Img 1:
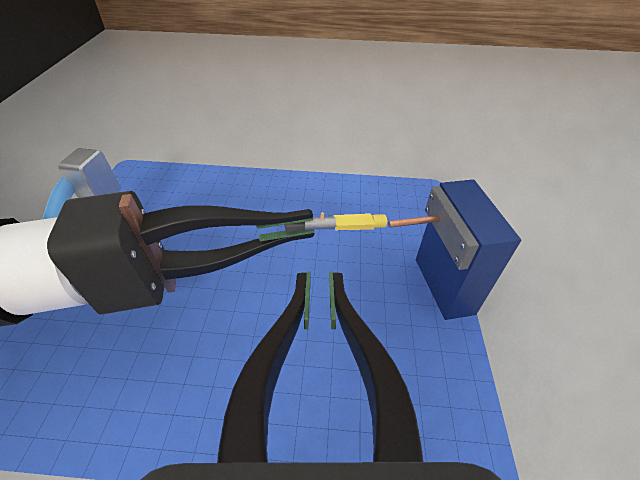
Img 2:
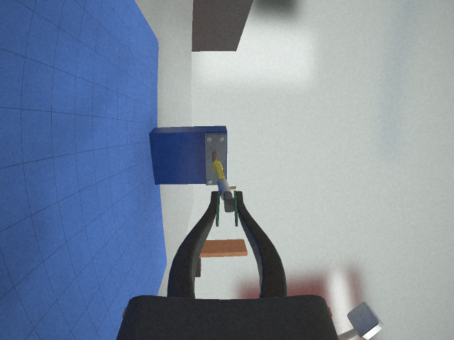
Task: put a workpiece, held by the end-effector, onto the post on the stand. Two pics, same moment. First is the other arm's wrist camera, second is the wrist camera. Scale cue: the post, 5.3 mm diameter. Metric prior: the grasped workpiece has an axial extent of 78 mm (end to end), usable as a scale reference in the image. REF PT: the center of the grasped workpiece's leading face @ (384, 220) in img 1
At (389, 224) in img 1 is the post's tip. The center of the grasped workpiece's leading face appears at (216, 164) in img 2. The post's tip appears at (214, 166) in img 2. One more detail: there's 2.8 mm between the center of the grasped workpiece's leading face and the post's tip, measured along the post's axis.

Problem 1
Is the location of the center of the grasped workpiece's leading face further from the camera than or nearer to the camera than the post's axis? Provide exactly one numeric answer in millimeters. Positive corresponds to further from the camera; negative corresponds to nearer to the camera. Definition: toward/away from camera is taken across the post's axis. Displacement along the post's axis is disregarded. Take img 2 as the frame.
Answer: -2.8
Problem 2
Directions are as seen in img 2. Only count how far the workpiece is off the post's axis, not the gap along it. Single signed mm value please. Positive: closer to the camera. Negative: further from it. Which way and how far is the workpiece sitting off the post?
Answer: 2.8
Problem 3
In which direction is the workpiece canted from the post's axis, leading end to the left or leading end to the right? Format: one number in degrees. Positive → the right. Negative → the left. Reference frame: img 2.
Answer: -6.2
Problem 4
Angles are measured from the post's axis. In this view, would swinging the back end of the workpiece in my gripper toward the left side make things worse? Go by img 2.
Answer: No
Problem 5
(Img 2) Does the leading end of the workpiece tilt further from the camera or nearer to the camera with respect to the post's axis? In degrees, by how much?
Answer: 0.2° nearer
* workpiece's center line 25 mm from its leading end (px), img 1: (354, 222)
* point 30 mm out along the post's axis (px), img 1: (351, 228)
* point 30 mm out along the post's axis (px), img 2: (215, 179)
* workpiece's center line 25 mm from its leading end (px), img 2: (219, 175)
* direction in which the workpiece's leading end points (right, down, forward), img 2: [-0.17, -0.40, 0.90]
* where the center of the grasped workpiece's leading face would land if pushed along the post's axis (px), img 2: (216, 163)
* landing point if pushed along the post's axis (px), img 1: (388, 220)
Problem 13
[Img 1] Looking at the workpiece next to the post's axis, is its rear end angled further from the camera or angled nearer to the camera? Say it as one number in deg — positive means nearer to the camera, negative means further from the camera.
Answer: 4.4
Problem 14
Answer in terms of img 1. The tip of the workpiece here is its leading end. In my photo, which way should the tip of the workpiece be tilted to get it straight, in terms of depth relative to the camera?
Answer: Toward the camera
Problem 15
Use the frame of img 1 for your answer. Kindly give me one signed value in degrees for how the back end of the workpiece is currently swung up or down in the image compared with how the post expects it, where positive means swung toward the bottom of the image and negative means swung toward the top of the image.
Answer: -4.3°
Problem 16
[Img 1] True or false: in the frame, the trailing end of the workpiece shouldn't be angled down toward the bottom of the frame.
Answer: False
